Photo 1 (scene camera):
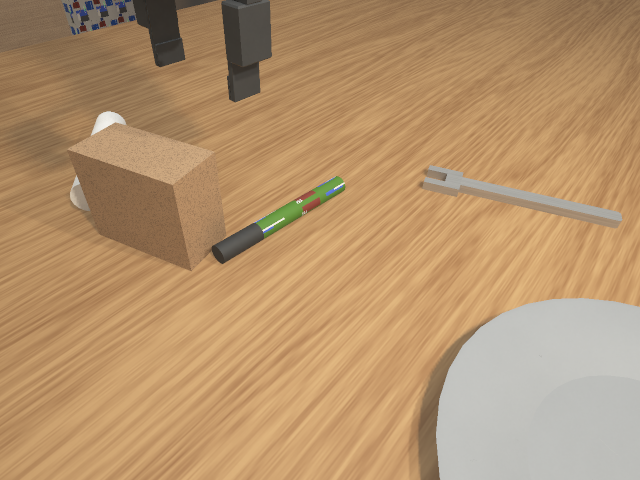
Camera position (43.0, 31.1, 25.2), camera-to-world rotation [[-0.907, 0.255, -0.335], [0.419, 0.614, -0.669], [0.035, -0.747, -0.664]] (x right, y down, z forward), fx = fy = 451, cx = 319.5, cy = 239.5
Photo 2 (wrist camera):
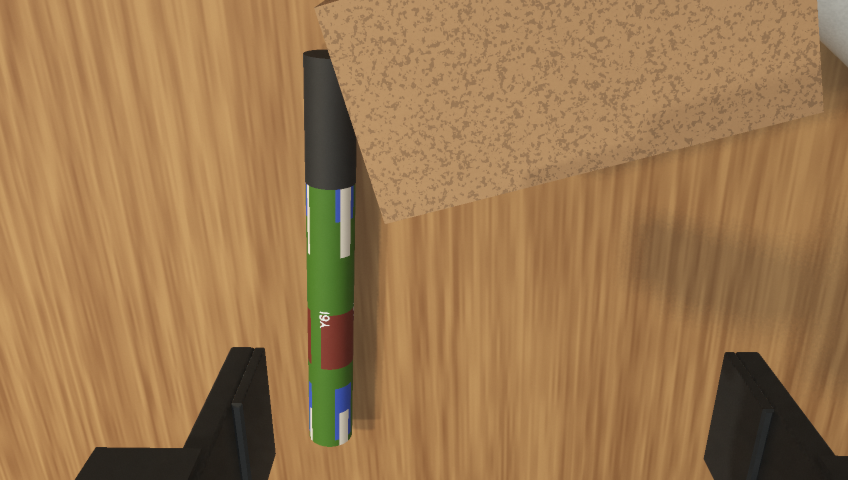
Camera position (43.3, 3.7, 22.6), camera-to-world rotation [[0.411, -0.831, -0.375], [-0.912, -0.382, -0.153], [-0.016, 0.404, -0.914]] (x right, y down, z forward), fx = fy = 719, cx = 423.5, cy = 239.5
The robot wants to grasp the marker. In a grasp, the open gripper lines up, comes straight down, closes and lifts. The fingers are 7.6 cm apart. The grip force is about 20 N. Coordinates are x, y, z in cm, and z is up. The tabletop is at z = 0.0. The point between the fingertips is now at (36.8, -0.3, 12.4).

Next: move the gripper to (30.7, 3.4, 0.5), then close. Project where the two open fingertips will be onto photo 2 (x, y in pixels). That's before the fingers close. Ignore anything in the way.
(184, 287) and (403, 289)

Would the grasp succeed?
Yes

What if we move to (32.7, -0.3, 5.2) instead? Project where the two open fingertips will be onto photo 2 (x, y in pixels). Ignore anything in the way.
(276, 354) and (543, 357)
